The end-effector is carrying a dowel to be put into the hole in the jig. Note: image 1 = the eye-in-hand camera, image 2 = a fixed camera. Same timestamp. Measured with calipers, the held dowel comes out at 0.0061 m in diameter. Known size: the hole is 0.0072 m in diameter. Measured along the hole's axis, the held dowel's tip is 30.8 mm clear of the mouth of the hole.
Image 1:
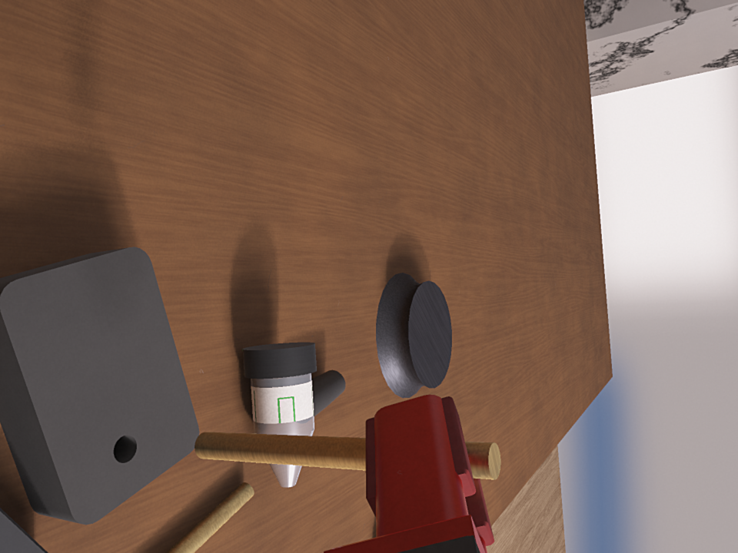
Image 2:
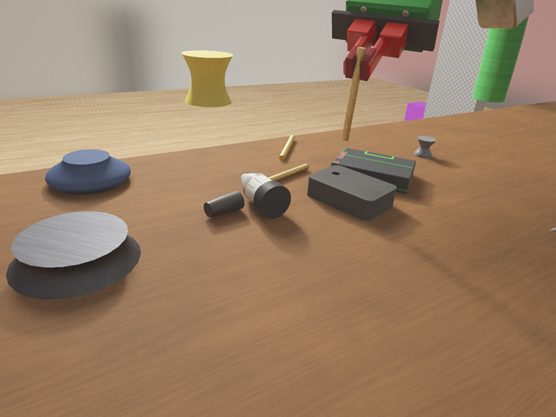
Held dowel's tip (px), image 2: (344,139)
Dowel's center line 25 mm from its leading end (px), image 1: (287,449)

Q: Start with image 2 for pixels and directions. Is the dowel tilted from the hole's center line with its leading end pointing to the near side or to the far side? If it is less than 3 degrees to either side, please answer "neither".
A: neither

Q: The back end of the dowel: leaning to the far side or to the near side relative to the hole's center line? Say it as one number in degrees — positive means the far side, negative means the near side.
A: -1
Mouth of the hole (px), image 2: (335,173)
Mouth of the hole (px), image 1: (125,448)

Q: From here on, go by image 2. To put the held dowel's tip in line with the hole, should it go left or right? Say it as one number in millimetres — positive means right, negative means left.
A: -3.6
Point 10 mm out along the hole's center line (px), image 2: (337,162)
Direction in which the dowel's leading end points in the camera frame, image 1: [-0.85, 0.11, 0.52]
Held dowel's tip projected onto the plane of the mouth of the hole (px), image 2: (339,174)

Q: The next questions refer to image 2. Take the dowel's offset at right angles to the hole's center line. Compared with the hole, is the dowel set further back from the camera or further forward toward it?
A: Further forward

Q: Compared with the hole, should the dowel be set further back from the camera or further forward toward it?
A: Further back
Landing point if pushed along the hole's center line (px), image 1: (119,436)
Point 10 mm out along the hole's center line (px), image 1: (151,451)
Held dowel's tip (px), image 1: (204,445)

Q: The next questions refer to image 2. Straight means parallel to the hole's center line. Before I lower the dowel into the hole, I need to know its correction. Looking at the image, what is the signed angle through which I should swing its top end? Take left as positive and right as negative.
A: 2°

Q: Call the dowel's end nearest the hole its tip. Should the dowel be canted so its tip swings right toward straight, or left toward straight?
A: Right
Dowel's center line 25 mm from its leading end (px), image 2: (350,109)

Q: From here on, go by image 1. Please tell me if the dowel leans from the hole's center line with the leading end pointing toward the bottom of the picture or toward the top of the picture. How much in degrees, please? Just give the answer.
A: 2 degrees down

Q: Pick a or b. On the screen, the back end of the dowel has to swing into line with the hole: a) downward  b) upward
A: a

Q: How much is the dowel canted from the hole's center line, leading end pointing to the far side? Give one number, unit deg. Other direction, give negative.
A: +2

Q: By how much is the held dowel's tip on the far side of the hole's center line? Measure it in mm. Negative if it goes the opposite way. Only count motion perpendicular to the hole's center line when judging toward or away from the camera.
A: -2.7
